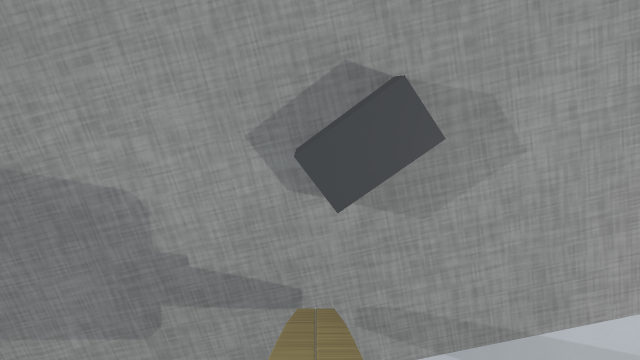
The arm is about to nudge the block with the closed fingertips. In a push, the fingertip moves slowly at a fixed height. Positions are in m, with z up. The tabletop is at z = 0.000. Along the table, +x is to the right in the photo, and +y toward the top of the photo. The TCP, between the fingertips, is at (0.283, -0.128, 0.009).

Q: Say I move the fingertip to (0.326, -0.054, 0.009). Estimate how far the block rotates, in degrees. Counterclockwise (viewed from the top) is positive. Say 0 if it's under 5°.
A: 18
